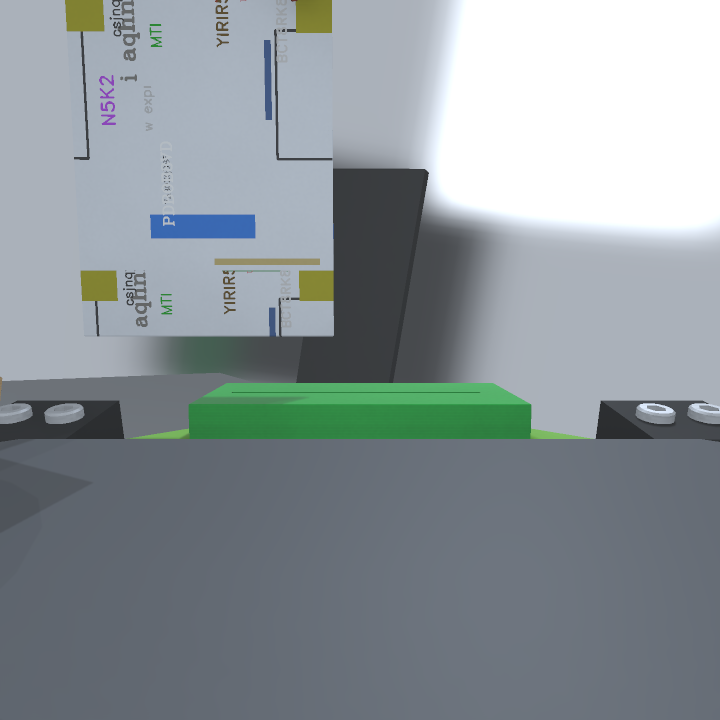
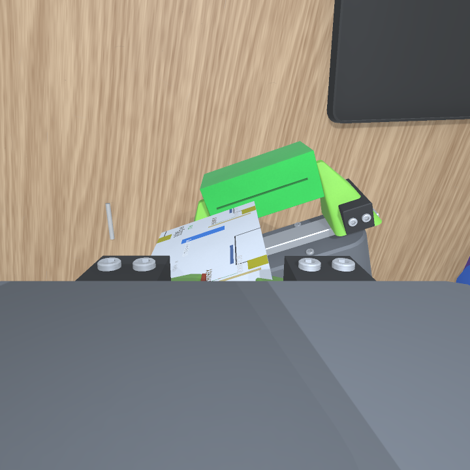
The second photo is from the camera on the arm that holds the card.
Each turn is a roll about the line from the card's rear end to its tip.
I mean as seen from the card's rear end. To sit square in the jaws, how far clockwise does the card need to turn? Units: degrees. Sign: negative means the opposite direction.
20
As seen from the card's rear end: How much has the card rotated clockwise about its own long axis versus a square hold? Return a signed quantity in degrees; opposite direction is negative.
-20
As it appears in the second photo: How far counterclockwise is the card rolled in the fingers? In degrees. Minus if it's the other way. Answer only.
20
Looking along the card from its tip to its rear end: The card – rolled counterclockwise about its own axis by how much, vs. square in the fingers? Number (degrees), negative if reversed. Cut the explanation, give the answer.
-20
